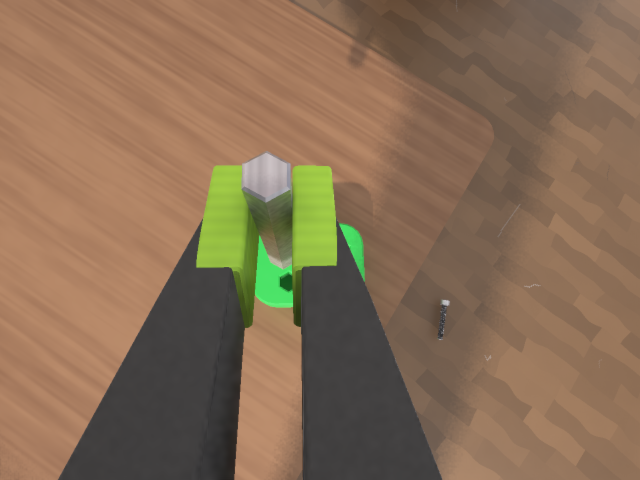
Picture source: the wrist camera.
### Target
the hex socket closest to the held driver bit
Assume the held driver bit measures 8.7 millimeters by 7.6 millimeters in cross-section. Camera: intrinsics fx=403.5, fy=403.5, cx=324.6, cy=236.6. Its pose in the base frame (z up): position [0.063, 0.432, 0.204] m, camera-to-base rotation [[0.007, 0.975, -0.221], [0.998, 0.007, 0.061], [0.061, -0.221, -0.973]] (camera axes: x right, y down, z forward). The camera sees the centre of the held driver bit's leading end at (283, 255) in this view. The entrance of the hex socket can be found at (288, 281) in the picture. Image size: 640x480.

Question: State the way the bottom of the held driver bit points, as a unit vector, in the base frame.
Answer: [0.03, 0.00, -1.00]

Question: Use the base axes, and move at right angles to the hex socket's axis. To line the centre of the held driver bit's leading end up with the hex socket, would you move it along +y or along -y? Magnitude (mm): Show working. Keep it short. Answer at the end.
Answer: Move right ≈ 0.0 mm, along [0.01, 1.00, 0.00]
Move down in the image ≈ 0.7 mm, along [1.00, -0.01, 0.00]
y: 0.0 × 1.0 + 0.7 × -0.01 = 0.0 mm
Answer: 0.0 mm

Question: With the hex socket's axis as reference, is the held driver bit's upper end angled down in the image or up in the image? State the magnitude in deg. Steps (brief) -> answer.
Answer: Bottom at (283, 255)
50 mm back along its center line: (271, 201)
If it were straight, that would be at (272, 207)
The difference has a component of 6.8 px up in the image
At about 5.2 px/mm, that's 6.8 / 5.2 = 1.3 mm
Its upper end leans asin(1.3 / 50) = 1° that way, so its bottom points down in the image
Answer: 1° up

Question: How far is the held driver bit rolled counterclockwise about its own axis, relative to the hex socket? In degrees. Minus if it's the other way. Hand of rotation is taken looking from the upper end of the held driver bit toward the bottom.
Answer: 0

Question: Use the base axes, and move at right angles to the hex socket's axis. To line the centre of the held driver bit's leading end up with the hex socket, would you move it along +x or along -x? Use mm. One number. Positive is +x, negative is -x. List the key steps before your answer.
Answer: Move right ≈ 0.0 mm, along [0.01, 1.00, 0.00]
Move down in the image ≈ 0.7 mm, along [1.00, -0.01, 0.00]
x: 0.0 × 0.01 + 0.7 × 1.0 = 0.7 mm
Answer: 0.7

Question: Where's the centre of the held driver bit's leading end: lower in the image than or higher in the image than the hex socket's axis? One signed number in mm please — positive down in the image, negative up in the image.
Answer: -0.7

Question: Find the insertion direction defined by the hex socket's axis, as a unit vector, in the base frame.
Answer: [0.00, 0.00, -1.00]

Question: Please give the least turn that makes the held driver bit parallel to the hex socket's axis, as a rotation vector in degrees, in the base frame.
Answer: [0, 1, 0]
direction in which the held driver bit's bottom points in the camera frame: [-0.06, 0.25, 0.97]
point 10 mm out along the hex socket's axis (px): (288, 278)

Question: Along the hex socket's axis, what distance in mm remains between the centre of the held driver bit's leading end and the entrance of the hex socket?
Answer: Hard to tell when looking along the axis: roughly 53 to 73 mm. A look from the side would help.
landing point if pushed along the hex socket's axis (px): (288, 279)
